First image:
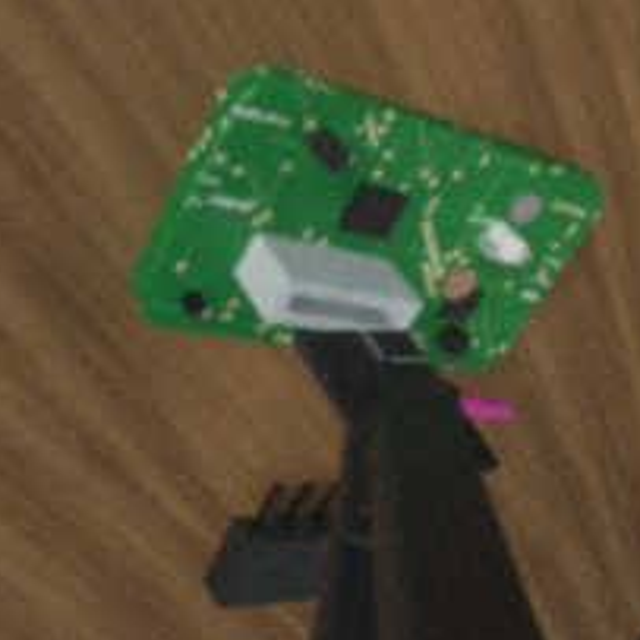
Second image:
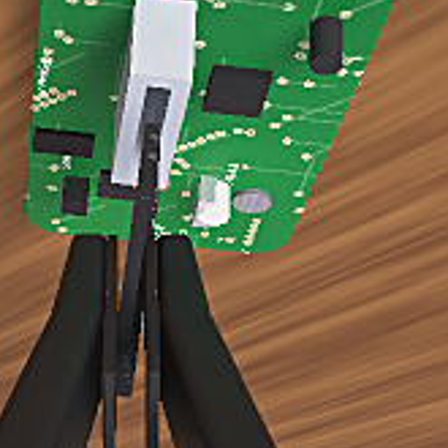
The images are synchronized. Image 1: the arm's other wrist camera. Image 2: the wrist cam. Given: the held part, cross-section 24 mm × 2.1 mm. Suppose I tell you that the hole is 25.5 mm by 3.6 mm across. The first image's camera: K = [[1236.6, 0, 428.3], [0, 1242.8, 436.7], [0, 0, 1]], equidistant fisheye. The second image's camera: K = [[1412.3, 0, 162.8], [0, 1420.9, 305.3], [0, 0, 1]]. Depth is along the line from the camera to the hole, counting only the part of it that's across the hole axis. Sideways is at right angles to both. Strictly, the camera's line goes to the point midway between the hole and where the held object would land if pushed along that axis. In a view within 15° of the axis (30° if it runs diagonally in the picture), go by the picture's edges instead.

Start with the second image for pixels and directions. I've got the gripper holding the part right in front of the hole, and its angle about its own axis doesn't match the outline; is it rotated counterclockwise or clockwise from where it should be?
It's rotated 5.9° counterclockwise from where it should be.
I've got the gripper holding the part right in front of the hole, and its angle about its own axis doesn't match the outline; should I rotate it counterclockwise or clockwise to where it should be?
Rotate it 5.9° clockwise.
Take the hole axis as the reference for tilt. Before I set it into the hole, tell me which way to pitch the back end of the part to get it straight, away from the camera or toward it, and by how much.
Toward the camera by 3.4°
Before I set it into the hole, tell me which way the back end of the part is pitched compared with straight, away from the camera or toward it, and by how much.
Away from the camera by 3.4°
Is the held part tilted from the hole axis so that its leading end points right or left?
Right
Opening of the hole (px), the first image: (347, 312)
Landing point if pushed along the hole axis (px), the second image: (155, 120)
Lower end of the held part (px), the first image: (349, 333)
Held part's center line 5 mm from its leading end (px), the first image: (363, 353)
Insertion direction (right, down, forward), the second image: [0.05, -0.90, 0.43]
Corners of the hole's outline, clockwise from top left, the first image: (294, 293), (405, 313), (395, 328), (285, 310)
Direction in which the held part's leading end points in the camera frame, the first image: [-0.50, -0.72, 0.49]
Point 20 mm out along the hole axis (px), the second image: (141, 253)
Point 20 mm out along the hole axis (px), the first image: (401, 385)
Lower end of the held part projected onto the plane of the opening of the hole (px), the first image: (330, 307)
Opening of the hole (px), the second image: (149, 134)
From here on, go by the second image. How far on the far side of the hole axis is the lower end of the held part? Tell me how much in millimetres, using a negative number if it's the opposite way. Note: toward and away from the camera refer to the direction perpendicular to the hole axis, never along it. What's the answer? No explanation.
-4
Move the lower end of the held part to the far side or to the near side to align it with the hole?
Far side
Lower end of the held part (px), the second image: (152, 163)
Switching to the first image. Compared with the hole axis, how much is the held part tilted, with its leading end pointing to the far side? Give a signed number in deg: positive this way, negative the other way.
-5.1
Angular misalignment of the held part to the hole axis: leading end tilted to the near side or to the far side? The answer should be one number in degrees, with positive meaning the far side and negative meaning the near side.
-5.1
